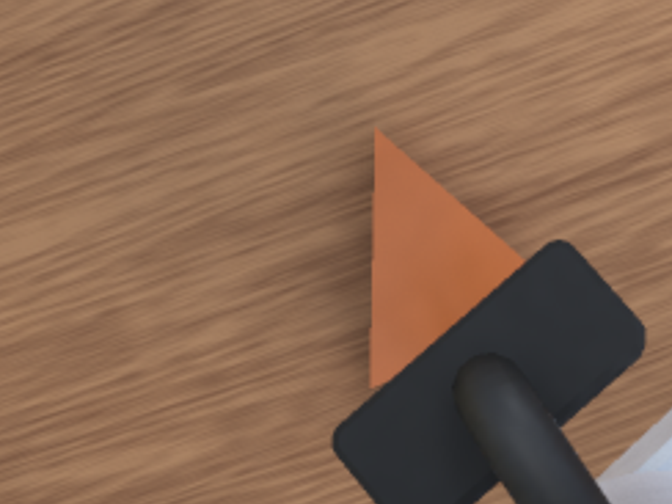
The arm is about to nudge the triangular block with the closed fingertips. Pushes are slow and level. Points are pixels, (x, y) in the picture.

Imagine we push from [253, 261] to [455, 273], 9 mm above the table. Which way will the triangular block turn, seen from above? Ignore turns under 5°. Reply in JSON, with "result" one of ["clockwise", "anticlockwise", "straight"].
{"result": "straight"}
